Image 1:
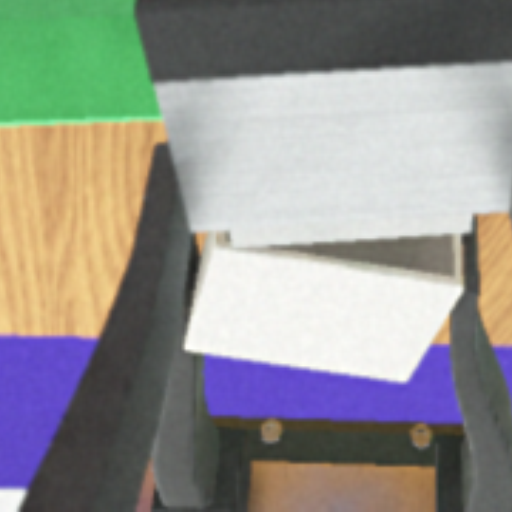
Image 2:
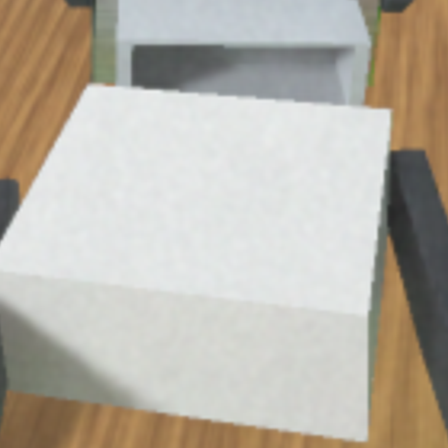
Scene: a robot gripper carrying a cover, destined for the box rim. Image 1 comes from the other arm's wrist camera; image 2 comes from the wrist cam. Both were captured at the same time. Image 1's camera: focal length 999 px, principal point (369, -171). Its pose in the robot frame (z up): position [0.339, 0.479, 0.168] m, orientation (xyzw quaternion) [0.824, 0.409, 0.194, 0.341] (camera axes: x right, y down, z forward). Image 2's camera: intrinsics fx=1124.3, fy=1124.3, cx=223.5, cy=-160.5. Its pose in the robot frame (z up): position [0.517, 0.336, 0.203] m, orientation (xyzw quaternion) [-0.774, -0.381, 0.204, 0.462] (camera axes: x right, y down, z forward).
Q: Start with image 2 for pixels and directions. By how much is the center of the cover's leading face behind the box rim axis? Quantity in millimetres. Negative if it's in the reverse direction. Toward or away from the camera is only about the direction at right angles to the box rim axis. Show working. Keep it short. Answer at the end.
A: Image 2: leading end at (238, 149), box rim at (242, 78)
Image 1: leading end at (344, 218), box rim at (350, 201)
Let g be the gap along the axis, d the offset away from image 2's camera, and s the offset to the right in image 2
s ≈ -1.4 mm
In image 2 it looks 7.6 mm out along the axis: 0.58 g + 0.82 d + 0.01 s = 7.6
In image 1 it looks 2.0 mm out along the axis: 0.5 g - 0.86 d + 0.13 s = 2.0
Solving: g = 9.2 mm, d = 2.8 mm
Final answer: 2.8
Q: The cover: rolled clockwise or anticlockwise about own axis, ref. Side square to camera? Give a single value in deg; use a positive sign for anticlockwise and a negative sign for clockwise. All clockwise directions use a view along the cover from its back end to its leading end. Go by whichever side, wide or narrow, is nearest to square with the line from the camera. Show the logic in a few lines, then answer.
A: Across its leading end, its midline runs from (94, 135) to (390, 163)
Square to the camera, that would run from (96, 101) to (384, 197)
So it's rolled about 16° anticlockwise
Final answer: 16
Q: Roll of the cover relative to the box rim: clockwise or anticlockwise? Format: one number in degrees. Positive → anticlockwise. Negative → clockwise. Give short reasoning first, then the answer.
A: Across its leading end, its midline runs from (94, 135) to (390, 163)
Matched to the box rim, that would run from (93, 123) to (389, 175)
So it's rolled about 5° anticlockwise
Final answer: 5
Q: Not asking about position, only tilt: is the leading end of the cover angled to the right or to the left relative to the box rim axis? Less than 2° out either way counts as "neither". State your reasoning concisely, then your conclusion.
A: Leading end at (238, 149)
20 mm back along its center line: (198, 277)
If it were straight, that would be at (253, 284)
The difference has a component of 53.3 px to the left
At about 10.46 px/mm, that's 53.3 / 10.46 = 5.1 mm
Its back end leans asin(5.1 / 20) = 15° that way, so its leading end points to the right
Final answer: right
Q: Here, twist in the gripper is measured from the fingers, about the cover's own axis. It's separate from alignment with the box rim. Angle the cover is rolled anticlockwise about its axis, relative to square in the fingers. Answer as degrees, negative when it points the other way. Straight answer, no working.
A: 0
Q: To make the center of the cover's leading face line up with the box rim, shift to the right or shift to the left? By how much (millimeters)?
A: right, 1.4 mm
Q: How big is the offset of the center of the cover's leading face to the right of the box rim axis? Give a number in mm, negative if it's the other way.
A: -1.4
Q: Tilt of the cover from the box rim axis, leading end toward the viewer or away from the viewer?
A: away
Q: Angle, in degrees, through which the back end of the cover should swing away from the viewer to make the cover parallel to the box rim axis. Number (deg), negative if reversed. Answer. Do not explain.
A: 3
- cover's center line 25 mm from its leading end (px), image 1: (306, 304)
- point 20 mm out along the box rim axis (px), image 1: (354, 276)
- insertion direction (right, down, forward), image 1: [-0.01, -0.77, -0.64]
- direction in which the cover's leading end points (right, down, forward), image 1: [0.24, -0.76, -0.60]
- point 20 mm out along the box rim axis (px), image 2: (256, 193)
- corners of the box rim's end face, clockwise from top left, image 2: (116, 39), (371, 42), (362, 114), (115, 113)
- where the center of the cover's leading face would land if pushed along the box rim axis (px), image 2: (233, 99)
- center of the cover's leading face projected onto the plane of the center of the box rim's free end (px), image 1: (342, 181)
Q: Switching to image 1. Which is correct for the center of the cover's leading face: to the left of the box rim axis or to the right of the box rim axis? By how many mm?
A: left, 0.9 mm
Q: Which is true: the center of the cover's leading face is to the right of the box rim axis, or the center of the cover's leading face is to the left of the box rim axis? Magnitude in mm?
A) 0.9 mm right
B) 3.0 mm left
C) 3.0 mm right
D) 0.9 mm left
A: D
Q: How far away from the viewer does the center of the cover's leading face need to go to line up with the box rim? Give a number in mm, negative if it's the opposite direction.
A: -3.0
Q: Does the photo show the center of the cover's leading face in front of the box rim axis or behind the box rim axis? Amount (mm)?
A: behind, 3.0 mm
